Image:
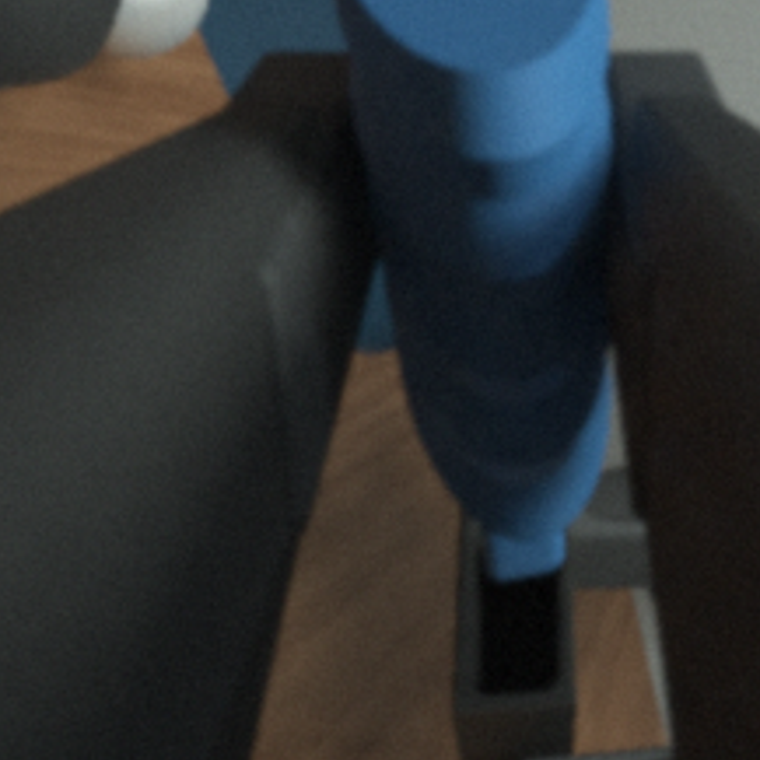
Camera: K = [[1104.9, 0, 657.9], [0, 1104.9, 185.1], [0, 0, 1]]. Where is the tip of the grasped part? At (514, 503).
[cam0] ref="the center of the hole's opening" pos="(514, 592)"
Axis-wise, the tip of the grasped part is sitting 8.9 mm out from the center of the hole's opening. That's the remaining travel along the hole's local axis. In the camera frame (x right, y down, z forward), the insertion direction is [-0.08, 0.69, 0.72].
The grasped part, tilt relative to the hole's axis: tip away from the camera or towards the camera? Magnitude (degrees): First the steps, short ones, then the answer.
If it were straight, the grasped part would be seen about 28° from end-on
It's seen about 36° from end-on
Its tail end leans 36 - 28 = 8° away from the camera, so its tip points towards the camera
=> towards, 8°
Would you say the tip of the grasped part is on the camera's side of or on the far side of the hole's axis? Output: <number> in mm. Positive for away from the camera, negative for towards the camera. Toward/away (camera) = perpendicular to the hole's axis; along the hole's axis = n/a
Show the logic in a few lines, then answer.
Tip at (514, 503), hole at (514, 592)
Gap along the axis ≈ 8.9 mm
Pushed straight in, it lands at (516, 547)
Its miss has a component of 44.9 px away from the camera
Scale that way ≈ 9.88 px/mm
Offset = 44.9 / 9.88 = 4.5 mm
=> 4.5
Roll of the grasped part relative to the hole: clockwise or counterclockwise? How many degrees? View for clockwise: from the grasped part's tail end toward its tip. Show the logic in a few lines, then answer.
Across its tip, its midline runs from (481, 509) to (547, 497)
Matched to the hole, that would run from (481, 506) to (547, 501)
So it's rolled about 8° counterclockwise
=> counterclockwise, 8°
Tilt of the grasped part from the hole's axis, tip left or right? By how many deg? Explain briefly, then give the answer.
Tip at (514, 503)
50 mm back along its center line: (472, 36)
If it were straight, that would be at (500, 103)
The difference has a component of 26.4 px left
At about 16.21 px/mm, that's 26.4 / 16.21 = 1.6 mm
Its tail end leans asin(1.6 / 50) = 2° that way, so its tip points right
=> right, 2°
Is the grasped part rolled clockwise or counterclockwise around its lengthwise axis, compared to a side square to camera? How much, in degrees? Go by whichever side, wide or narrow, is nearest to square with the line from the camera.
counterclockwise, 3°
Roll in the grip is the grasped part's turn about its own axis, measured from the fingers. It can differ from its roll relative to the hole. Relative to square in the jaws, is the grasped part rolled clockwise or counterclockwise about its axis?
counterclockwise
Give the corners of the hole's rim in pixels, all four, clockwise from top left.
(471, 504), (558, 500), (563, 691), (465, 698)
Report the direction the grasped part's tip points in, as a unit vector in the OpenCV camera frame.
[-0.03, 0.78, 0.62]
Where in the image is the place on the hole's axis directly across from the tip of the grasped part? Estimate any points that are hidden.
(513, 550)
